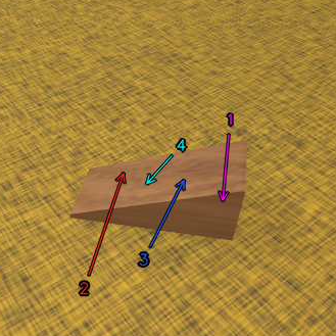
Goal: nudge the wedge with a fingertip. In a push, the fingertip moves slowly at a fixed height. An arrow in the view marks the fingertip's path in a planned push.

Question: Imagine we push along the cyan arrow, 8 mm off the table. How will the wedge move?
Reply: It slides, and turns counterclockwise by about 30° (seen from above).
